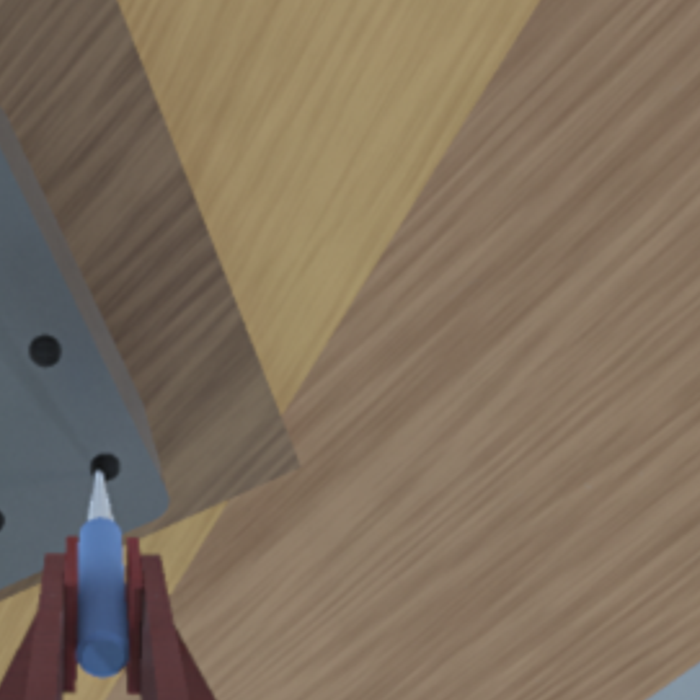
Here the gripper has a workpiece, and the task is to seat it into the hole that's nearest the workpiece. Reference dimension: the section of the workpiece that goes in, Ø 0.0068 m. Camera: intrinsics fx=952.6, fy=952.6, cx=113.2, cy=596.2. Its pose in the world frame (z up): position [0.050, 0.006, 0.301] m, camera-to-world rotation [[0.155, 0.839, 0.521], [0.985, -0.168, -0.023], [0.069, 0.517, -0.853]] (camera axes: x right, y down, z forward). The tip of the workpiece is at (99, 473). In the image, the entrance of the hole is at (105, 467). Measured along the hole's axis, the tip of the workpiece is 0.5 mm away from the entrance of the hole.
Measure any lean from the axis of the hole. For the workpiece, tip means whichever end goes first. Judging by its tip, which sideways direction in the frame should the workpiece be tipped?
Left

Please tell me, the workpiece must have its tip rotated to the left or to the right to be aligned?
To the left.

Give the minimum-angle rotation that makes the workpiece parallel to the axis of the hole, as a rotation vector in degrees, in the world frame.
[-2, 5, 0]

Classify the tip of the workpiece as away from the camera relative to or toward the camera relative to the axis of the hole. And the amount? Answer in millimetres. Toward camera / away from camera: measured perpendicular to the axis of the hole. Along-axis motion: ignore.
away, 1.2 mm

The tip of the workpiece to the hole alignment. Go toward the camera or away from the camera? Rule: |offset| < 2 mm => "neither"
neither

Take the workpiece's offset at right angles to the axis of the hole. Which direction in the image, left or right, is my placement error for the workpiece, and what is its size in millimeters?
Left, 1.8 mm

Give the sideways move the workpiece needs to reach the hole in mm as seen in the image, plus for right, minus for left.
+1.8 mm

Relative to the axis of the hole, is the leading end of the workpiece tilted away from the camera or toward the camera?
away

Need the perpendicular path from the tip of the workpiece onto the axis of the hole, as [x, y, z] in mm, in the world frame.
[-1.2, 1.8, 0.0]

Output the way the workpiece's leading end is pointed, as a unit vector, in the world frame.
[0.09, 0.03, -1.00]

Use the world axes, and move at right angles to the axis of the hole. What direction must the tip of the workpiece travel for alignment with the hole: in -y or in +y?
+y

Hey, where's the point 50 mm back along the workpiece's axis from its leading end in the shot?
(100, 552)

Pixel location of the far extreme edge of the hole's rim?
(107, 481)

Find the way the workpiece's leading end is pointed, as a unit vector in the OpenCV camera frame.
[-0.02, -0.45, 0.89]

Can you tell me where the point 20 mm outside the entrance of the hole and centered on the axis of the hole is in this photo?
(110, 501)

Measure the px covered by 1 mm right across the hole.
3.9

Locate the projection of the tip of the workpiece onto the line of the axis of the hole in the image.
(105, 468)

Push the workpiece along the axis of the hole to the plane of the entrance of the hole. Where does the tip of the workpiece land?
(99, 472)
